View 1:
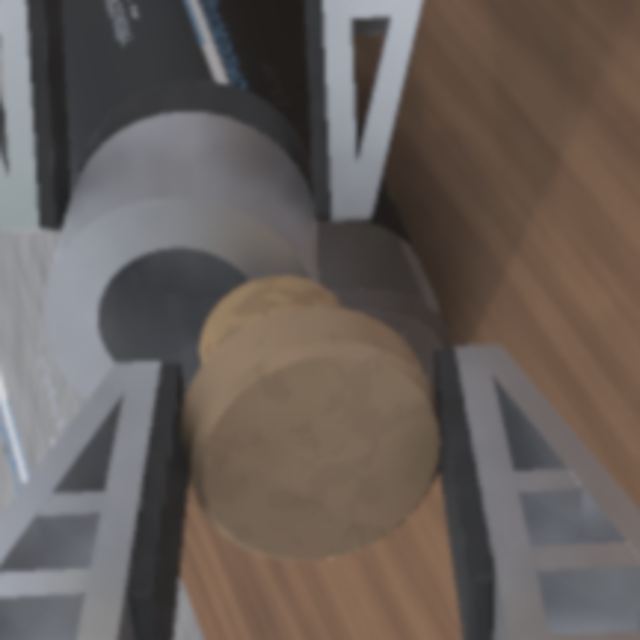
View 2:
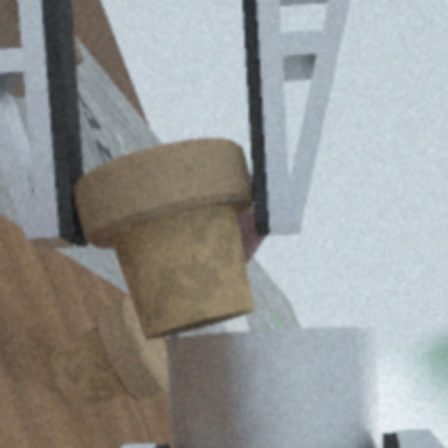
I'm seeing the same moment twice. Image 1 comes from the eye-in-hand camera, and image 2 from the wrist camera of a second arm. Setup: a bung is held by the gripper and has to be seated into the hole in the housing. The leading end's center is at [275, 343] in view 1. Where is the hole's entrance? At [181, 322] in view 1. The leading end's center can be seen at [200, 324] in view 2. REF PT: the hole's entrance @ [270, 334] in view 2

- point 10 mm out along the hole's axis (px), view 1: [175, 367]
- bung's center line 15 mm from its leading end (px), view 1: [302, 411]
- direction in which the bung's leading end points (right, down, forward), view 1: [-0.23, -0.50, 0.84]
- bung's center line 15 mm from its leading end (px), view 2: [174, 228]
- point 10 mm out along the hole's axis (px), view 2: [266, 268]
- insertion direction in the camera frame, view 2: [0.06, 0.99, 0.08]
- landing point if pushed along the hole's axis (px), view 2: [201, 339]
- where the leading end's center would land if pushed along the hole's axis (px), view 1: [275, 333]

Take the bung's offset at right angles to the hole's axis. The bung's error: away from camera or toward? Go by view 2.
Away from the camera.

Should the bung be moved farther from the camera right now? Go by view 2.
No

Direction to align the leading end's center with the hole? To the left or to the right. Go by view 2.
right

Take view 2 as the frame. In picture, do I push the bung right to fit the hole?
Yes

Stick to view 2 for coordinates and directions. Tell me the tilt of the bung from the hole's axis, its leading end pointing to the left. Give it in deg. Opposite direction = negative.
-12

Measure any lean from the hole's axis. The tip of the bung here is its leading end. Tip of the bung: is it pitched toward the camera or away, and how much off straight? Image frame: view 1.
Away, 2°

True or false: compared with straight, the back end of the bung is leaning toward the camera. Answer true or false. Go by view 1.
true
